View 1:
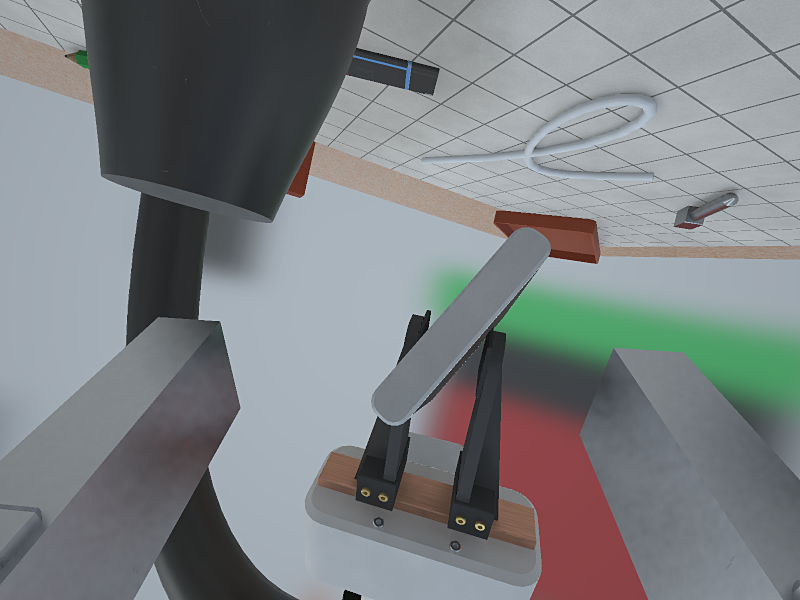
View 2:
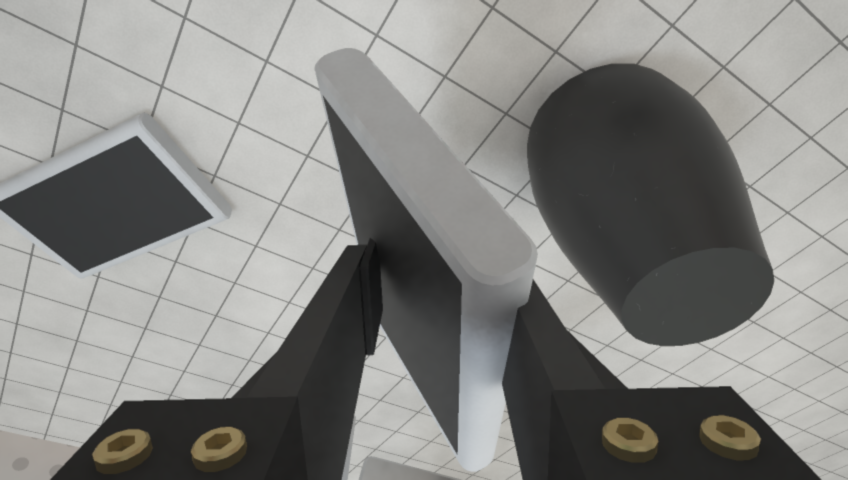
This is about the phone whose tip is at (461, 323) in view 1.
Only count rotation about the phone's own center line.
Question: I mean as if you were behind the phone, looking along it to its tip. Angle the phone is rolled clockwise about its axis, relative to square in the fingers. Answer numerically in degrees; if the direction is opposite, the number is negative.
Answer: -29

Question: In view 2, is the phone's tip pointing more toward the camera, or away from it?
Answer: Away

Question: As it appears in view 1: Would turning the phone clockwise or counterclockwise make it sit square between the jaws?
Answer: Counterclockwise

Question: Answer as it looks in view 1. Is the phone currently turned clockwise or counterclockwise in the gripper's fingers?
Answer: Clockwise
